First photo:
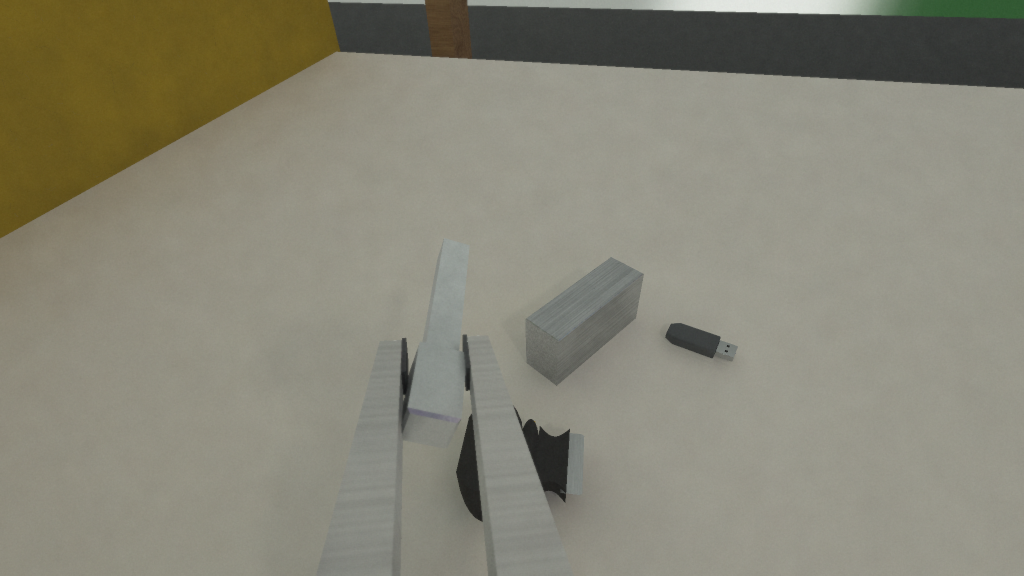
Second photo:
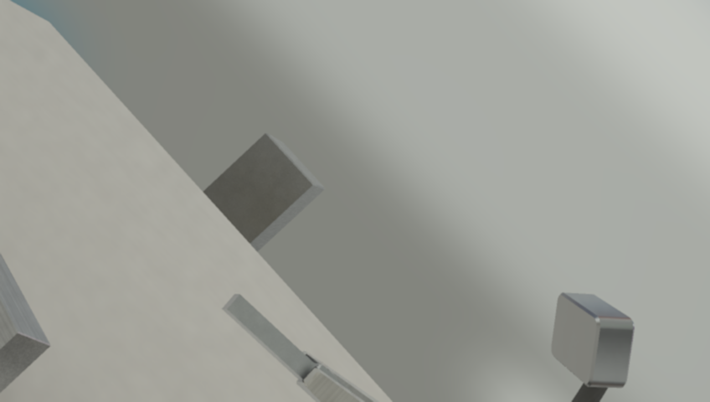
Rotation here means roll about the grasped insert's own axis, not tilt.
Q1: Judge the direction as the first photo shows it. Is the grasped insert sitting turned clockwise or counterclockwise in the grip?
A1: clockwise

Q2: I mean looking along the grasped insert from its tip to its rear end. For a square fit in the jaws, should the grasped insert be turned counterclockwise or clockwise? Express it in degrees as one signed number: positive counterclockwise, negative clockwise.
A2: -16

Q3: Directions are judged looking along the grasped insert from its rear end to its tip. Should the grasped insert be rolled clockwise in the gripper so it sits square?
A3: no

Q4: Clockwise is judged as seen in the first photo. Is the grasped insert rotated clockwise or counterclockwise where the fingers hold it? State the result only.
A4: clockwise

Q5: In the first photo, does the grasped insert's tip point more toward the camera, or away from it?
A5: away
